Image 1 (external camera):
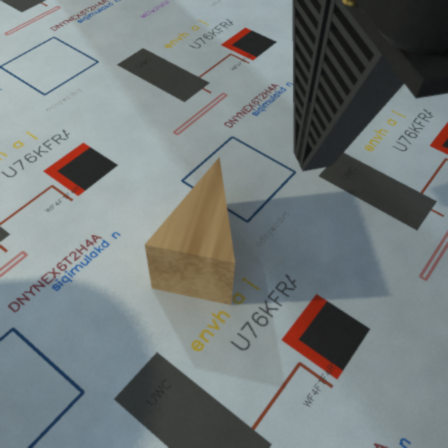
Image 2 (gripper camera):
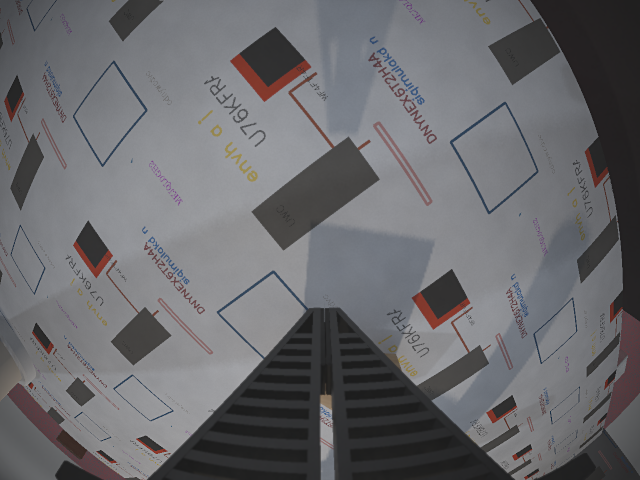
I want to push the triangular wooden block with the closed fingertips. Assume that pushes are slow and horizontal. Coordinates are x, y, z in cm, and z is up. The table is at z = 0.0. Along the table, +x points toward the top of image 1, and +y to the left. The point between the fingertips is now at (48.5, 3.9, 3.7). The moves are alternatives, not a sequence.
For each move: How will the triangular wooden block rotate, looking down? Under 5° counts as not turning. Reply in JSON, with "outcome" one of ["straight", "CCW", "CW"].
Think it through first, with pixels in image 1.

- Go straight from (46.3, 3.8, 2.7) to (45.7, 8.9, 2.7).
Center of mass: (200, 242)
Path: (315, 210) to (204, 217)
Looking along the push, its line passes 0.6 cm right of the center of mass.
Pushing on the right turns it counterclockwise.
Answer: {"outcome": "CCW"}

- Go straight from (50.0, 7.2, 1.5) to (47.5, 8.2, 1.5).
Center of mass: (200, 242)
Path: (238, 168) to (219, 205)
Looking along the push, its line passes 0.1 cm right of the center of mass.
The fingertip meets that side 63° from head-on, so it slides along it, and the force ends up right of the center of mass.
That turns it counterclockwise.
Answer: {"outcome": "CCW"}
